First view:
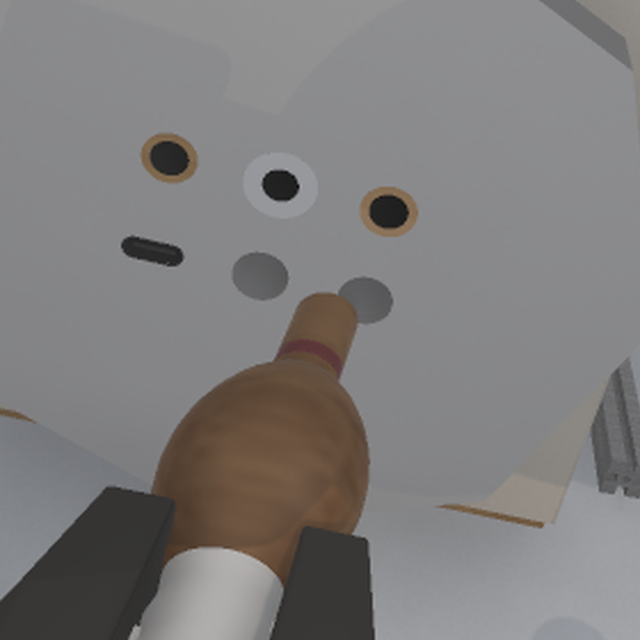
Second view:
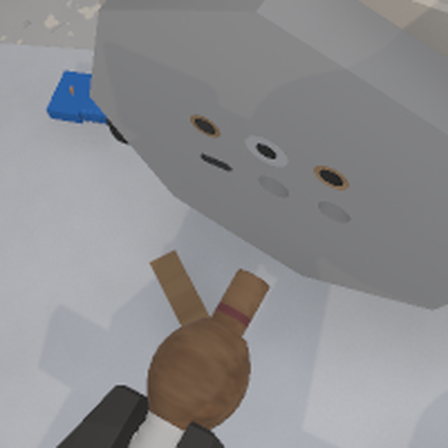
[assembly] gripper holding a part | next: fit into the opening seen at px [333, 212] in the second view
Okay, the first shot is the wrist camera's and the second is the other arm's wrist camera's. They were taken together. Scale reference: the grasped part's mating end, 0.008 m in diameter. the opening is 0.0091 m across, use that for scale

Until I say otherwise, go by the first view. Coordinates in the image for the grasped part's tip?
x=327, y=315

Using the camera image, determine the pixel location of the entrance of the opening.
x=364, y=300

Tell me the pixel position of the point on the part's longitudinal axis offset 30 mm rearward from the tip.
x=245, y=530

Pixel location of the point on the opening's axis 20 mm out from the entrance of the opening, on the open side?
x=339, y=384

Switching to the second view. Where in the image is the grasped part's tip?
x=254, y=278

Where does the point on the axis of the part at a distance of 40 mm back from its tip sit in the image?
x=162, y=440

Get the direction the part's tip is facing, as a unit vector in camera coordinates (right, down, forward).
[0.46, -0.83, 0.31]

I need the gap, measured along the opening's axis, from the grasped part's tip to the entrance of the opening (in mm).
30.4 mm

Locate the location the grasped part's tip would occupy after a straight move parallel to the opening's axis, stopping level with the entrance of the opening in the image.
x=317, y=168

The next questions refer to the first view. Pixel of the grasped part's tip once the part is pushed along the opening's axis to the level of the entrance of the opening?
x=370, y=196

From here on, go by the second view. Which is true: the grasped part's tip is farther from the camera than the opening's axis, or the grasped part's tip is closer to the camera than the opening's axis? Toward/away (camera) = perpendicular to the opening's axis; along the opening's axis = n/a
closer

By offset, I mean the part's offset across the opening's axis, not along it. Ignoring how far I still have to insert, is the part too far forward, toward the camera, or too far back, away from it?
It's too far forward.

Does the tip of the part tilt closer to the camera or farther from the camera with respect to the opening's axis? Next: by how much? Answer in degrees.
closer, 6.7 degrees

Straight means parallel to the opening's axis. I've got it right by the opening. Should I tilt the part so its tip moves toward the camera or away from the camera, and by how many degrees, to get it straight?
Tip away from the camera, 6.7°

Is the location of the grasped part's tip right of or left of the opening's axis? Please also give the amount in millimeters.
left, 8.6 mm

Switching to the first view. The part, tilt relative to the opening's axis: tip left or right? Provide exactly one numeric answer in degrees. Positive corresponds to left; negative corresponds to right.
-1.2
